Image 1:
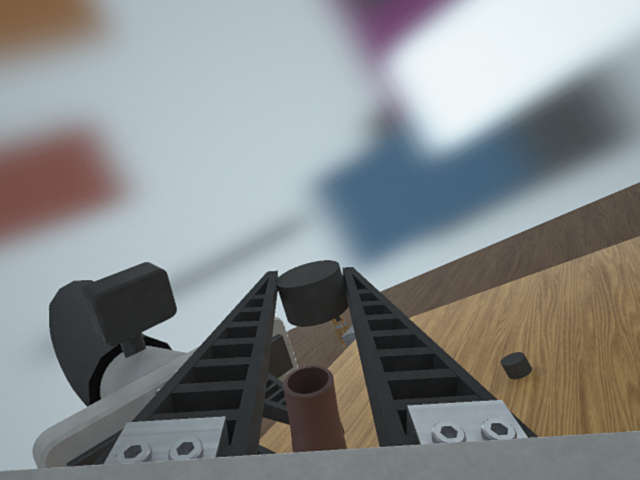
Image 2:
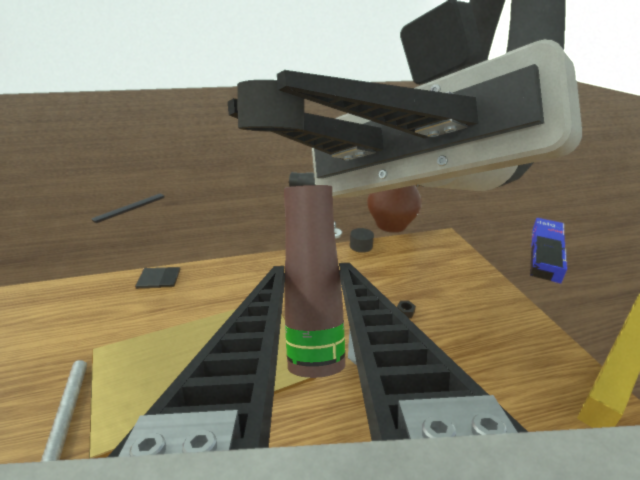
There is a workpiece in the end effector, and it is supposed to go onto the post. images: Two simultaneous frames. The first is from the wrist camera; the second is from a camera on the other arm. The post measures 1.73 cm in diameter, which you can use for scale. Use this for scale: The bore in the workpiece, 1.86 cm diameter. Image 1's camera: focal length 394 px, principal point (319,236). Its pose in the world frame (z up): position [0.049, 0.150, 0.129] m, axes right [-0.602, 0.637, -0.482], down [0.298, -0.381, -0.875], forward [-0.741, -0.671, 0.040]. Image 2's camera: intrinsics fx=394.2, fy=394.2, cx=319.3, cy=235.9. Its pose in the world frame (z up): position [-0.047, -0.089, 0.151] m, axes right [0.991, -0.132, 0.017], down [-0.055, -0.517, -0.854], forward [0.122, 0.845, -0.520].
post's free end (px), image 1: (308,379)
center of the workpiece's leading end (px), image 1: (318,310)
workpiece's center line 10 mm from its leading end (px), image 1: (310,284)
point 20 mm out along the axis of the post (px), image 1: (299,327)
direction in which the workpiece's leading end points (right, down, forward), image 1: [0.26, 0.94, 0.23]
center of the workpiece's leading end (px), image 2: (271,129)
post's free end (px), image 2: (308,186)
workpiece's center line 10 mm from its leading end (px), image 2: (271,99)
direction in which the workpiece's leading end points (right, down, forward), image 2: [-0.02, 0.98, 0.19]
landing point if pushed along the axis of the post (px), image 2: (274,188)
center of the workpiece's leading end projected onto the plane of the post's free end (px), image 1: (325,360)
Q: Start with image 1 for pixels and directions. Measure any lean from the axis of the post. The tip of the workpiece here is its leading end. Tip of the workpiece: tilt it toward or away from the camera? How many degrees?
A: Away, 3°
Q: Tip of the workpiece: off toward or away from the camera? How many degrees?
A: Toward, 3°
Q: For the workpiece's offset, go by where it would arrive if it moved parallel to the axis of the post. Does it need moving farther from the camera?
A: No.
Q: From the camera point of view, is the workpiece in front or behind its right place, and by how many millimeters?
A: Behind, 9.5 mm
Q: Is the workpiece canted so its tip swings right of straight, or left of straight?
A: Right
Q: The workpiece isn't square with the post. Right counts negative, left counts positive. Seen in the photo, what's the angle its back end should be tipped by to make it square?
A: -7°
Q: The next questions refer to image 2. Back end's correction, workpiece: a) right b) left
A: b
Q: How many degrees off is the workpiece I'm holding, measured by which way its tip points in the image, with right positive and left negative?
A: -3°
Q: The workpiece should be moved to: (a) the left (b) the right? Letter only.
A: b
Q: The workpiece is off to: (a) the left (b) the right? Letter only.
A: a
